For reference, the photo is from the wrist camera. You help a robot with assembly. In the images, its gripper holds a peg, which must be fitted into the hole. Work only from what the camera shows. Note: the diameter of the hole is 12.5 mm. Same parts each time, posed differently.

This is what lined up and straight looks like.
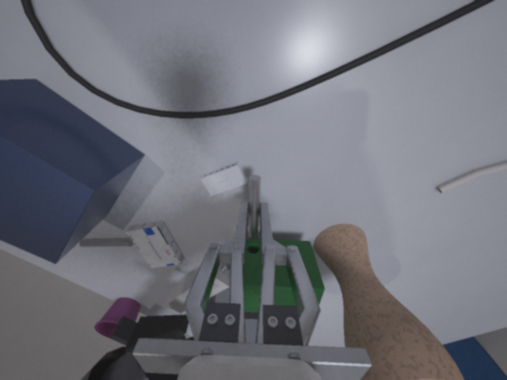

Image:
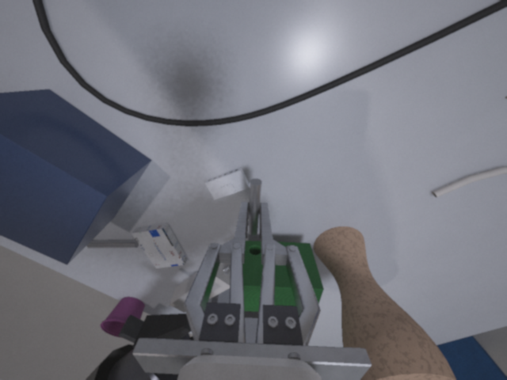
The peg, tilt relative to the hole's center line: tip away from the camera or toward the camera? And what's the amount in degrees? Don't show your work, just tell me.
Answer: Away, 9°
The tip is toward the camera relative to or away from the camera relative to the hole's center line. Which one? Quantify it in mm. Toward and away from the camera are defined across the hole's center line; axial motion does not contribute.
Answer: 0.0 mm
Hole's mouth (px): (255, 249)
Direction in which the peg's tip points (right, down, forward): [-0.03, 0.76, 0.65]
